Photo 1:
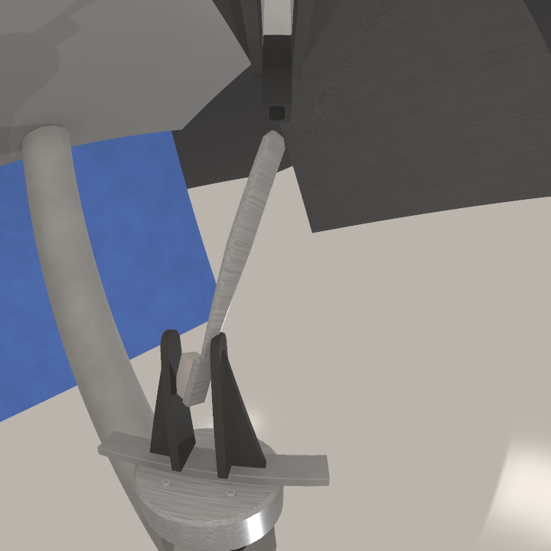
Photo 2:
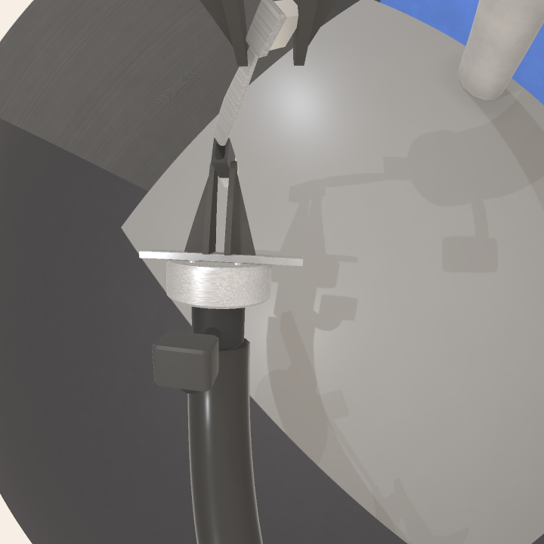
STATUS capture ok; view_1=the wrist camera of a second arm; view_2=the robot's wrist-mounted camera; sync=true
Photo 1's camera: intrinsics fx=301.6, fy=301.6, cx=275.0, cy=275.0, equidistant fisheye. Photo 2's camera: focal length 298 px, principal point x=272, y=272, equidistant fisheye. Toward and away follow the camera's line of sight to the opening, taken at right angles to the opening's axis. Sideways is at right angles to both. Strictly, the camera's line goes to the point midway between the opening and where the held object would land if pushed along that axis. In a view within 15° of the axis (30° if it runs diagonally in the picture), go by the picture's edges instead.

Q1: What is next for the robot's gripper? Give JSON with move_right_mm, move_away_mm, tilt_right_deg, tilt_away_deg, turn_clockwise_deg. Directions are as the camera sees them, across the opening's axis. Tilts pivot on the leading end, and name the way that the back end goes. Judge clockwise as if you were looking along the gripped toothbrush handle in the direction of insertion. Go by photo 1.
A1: {"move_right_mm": -0.2, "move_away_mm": -4.4, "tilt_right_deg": 18, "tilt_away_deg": 2, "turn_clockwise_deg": 35}

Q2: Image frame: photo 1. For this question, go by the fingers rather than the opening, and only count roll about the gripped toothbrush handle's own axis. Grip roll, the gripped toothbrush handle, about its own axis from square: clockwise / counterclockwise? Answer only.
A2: Counterclockwise

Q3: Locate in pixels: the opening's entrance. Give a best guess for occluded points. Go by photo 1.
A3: x=276, y=113

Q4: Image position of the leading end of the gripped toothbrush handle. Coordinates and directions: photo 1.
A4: x=277, y=134

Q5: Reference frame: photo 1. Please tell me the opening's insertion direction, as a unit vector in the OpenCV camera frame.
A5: [0.01, -0.99, -0.12]

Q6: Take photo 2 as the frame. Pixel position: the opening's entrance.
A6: x=220, y=150

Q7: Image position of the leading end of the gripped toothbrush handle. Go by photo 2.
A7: x=218, y=140

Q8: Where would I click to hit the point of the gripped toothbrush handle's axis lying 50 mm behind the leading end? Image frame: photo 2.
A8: x=231, y=106

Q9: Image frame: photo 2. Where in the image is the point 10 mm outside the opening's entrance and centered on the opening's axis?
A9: x=217, y=144

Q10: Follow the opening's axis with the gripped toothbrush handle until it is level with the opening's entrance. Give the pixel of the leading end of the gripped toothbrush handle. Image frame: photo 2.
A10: x=220, y=144

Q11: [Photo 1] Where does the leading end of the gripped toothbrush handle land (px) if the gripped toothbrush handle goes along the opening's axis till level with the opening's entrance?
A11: x=277, y=117

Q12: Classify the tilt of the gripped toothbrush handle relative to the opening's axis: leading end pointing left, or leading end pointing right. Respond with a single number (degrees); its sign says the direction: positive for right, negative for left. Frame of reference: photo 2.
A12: -15.3
